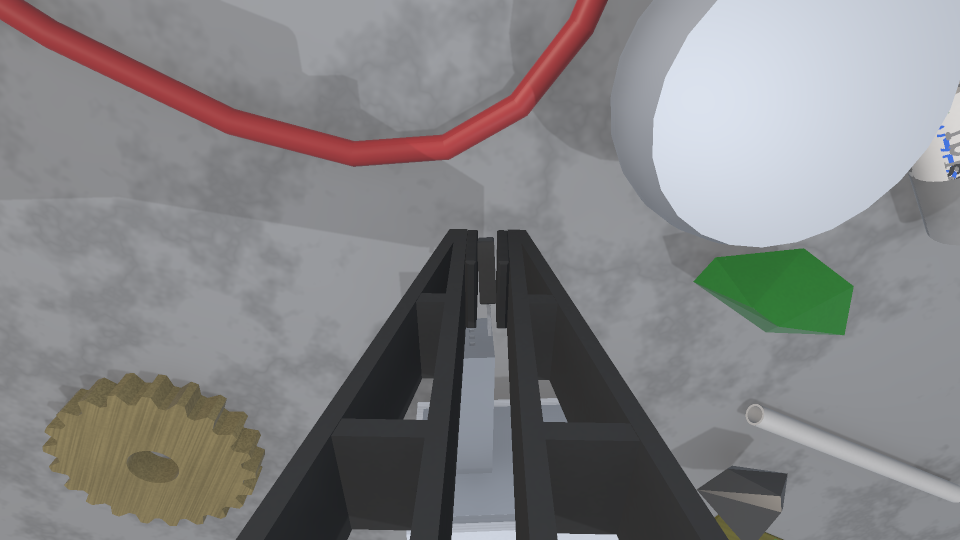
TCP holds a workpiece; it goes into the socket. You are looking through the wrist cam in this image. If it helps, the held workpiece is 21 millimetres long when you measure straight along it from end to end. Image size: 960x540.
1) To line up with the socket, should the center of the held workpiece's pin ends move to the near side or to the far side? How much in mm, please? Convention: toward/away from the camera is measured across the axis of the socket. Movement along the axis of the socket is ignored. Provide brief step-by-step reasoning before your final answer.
Tip at (489, 332), socket at (472, 337)
Gap along the axis ≈ 4.9 mm
Pushed straight in, it lands at (489, 349)
Its miss has a component of 12.0 px to the near side
Scale that way ≈ 2.77 px/mm
Offset = 12.0 / 2.77 = 4.3 mm
So: far side, 4.3 mm
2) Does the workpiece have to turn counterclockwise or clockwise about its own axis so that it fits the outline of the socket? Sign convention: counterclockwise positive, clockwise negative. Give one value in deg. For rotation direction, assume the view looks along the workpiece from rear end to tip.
4
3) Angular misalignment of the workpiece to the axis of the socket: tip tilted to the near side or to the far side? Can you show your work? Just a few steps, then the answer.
If it were straight, the workpiece would be seen about 52° from end-on
It's seen about 74° from end-on
Its rear end leans 74 - 52 = 22° to the far side, so its tip points to the near side
So: near side
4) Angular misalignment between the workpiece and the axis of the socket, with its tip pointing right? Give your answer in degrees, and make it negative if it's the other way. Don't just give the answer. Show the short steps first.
Tip at (489, 332)
20 mm back along its center line: (485, 242)
If it were straight, that would be at (491, 253)
The difference has a component of 5.0 px left
At about 4.81 px/mm, that's 5.0 / 4.81 = 1.0 mm
Its rear end leans asin(1.0 / 20) = 3° that way, so its tip points right
So: 3
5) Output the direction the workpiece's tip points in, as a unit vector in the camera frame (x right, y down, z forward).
[0.05, 0.99, 0.16]
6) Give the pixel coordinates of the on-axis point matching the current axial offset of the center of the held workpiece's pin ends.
(472, 320)
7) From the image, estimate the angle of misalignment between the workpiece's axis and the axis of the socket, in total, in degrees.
22°
